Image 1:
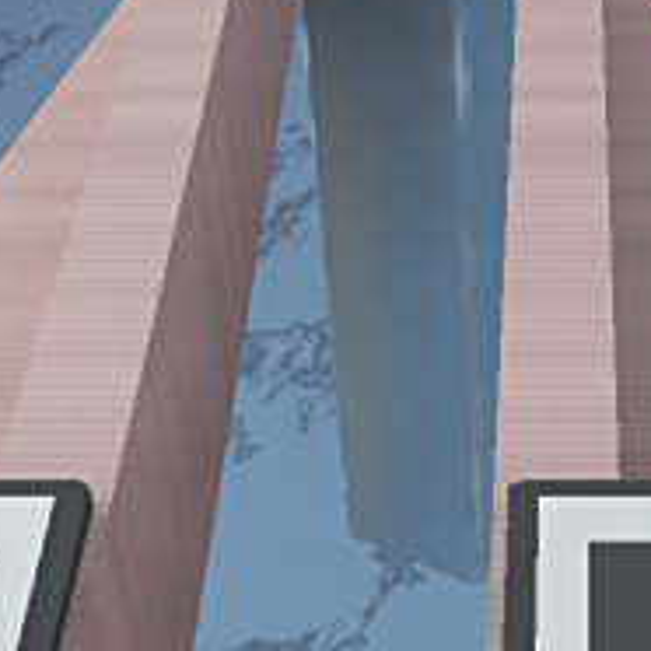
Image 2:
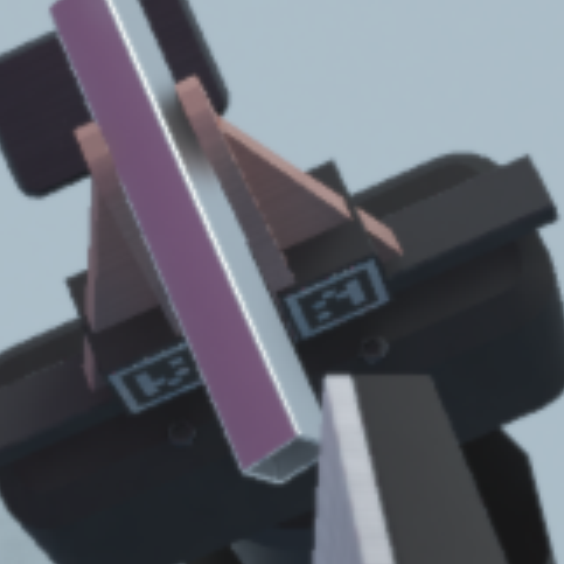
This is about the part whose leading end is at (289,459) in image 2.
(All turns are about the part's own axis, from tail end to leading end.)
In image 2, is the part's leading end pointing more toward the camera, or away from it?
Toward
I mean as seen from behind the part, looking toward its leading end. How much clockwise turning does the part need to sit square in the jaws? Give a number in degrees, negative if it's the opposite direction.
-22
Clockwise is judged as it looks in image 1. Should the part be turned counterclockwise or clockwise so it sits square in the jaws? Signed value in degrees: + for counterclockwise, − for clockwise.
22
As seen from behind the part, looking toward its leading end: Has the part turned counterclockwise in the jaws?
No
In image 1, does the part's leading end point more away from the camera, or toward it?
Away
